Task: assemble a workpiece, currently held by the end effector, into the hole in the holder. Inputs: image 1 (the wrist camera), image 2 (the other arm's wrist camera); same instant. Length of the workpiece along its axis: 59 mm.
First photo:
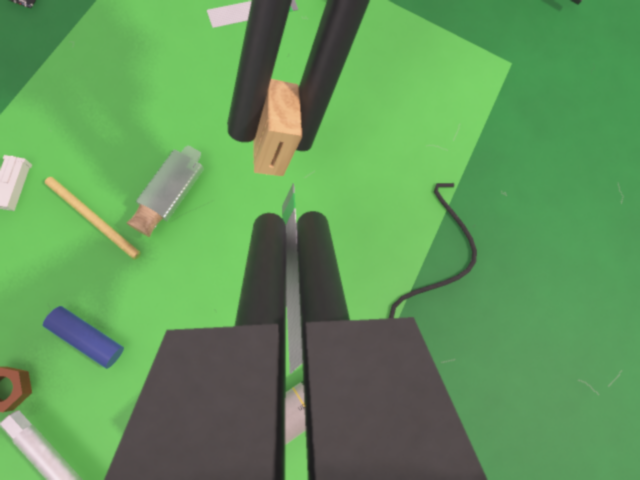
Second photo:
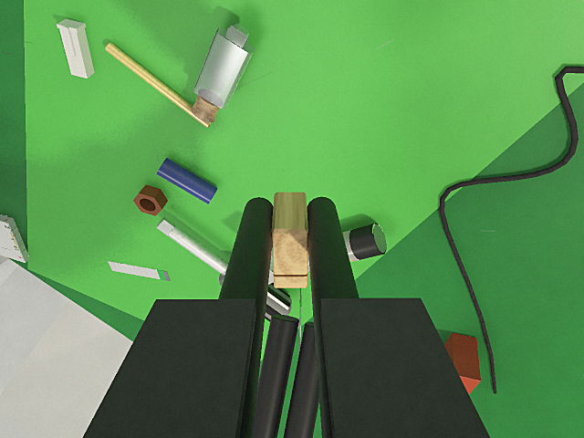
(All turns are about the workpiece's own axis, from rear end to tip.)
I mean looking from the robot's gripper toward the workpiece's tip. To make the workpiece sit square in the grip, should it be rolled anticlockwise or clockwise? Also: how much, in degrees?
anticlockwise, 17.8 degrees

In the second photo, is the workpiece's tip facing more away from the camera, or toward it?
toward
